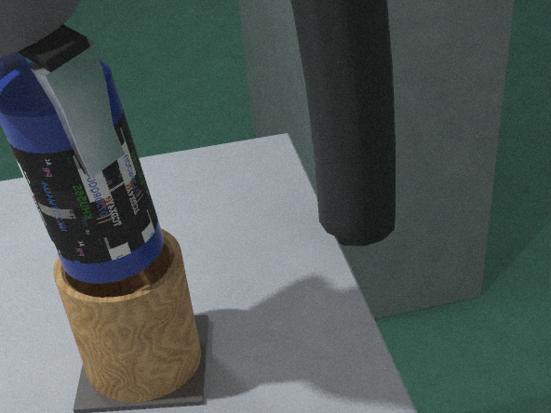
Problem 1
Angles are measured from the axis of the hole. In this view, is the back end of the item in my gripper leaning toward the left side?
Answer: Yes
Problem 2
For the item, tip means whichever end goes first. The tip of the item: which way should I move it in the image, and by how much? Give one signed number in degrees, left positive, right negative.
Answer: 4°
